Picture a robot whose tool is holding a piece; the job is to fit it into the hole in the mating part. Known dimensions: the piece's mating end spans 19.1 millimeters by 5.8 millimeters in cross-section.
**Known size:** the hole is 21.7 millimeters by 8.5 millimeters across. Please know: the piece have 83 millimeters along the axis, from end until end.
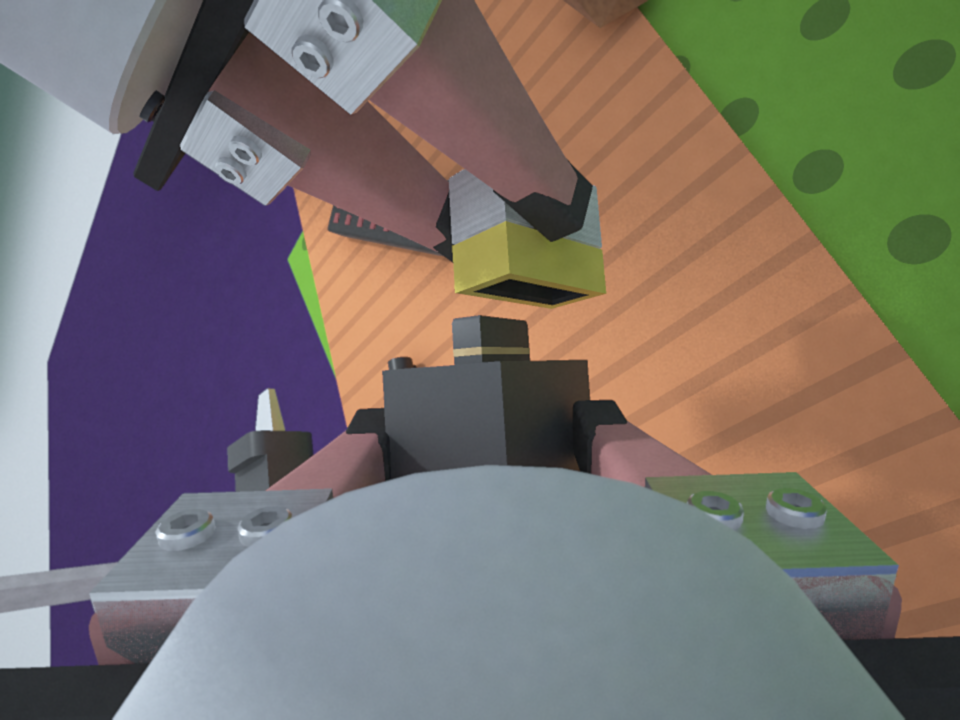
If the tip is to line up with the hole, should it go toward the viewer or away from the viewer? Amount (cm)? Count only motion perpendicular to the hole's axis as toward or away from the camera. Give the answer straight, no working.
away, 0.59 cm
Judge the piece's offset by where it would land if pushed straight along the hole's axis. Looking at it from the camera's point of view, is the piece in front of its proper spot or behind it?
front
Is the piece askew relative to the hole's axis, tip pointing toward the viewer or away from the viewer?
toward
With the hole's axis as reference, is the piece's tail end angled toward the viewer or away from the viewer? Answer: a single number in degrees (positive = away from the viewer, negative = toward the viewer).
+6
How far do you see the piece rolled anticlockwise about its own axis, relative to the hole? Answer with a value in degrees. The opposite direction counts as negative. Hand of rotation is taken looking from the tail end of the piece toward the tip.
-17
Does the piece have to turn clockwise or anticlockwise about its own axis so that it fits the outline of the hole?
anticlockwise
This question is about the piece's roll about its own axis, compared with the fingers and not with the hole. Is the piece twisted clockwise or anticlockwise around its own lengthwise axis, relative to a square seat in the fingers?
anticlockwise
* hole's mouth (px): [533, 293]
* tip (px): [491, 319]
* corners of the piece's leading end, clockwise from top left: [453, 318], [479, 315], [526, 320], [502, 323]
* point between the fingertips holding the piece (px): [486, 429]
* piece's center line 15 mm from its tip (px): [497, 398]
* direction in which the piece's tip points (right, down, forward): [-0.06, -1.00, 0.03]
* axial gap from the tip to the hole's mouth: 0.59 cm
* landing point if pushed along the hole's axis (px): [490, 289]
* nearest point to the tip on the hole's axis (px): [535, 322]
